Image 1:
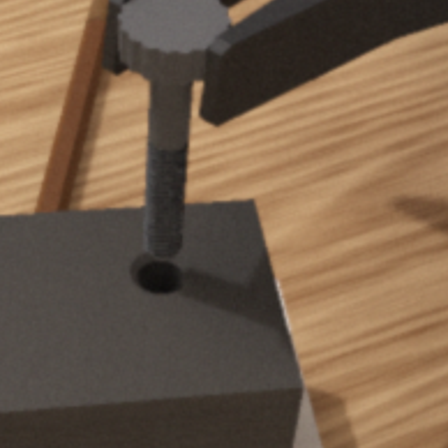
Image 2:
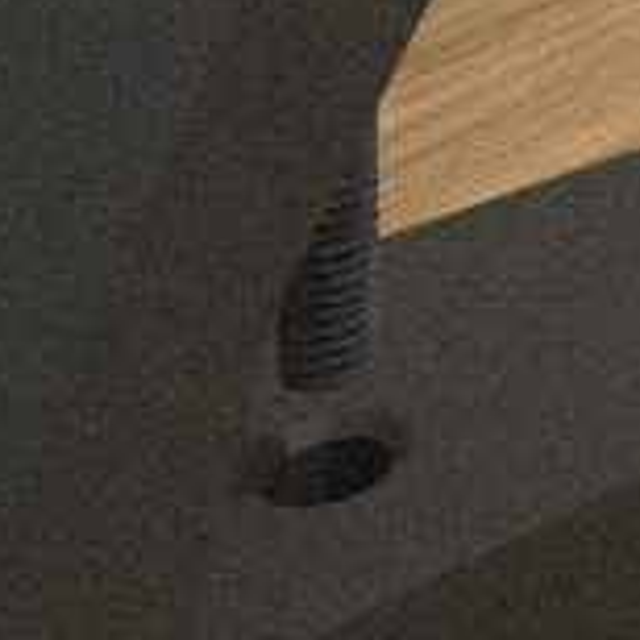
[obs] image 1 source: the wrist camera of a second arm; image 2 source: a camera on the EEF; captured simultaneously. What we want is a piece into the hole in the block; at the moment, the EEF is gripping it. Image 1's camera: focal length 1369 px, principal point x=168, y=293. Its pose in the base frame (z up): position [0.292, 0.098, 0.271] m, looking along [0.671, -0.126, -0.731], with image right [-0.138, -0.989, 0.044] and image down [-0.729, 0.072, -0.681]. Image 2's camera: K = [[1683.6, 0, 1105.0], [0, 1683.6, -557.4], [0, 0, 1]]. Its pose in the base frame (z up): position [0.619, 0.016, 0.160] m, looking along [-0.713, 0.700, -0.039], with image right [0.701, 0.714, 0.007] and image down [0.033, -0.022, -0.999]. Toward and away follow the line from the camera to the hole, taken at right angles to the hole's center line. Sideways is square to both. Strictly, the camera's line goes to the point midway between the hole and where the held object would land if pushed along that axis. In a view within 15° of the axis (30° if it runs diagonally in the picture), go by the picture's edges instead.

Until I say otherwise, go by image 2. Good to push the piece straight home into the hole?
Yes. It's lined up and straight, so slide it straight in.
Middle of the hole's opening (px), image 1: x=160, y=272
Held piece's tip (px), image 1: x=162, y=246
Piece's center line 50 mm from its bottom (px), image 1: x=174, y=39
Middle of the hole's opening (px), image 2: x=330, y=456
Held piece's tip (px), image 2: x=329, y=365
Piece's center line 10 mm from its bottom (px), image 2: x=327, y=244
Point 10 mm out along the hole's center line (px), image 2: x=328, y=335
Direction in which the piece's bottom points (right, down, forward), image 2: [-0.01, 1.00, 0.04]
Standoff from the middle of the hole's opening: 7.5 mm
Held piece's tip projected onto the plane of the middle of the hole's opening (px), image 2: x=330, y=456
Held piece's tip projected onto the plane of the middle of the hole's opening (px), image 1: x=160, y=272
